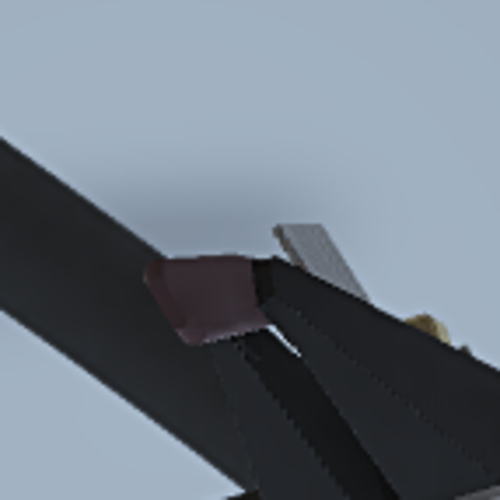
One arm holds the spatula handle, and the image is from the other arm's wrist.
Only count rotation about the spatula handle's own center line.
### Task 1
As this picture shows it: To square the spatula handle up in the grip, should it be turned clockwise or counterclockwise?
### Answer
Clockwise
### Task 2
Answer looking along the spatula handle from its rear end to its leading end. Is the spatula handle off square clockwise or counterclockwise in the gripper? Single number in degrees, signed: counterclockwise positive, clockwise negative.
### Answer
-14
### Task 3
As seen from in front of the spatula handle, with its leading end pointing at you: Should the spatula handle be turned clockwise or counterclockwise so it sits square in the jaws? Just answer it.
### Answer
Clockwise
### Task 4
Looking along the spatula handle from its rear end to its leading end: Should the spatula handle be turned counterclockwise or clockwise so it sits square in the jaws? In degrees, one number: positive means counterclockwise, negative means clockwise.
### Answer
14
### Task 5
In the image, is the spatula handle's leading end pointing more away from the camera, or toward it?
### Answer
Toward
